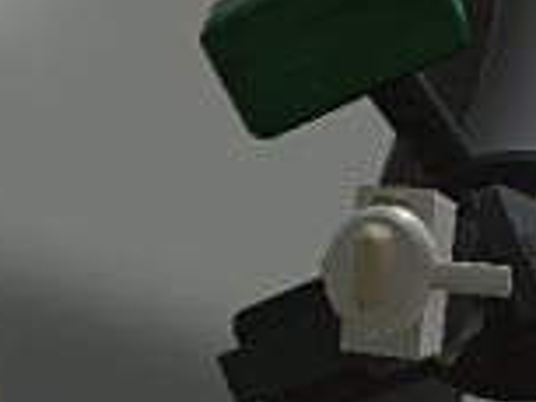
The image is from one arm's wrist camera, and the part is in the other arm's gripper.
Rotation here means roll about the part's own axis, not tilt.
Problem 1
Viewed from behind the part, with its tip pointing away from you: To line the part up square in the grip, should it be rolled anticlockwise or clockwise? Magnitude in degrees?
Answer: Clockwise, 28.6°
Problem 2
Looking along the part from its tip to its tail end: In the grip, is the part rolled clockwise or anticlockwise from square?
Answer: Clockwise
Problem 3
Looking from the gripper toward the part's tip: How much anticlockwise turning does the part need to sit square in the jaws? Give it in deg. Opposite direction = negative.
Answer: -28.6
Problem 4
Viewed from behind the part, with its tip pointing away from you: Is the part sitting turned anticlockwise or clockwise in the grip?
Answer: Anticlockwise
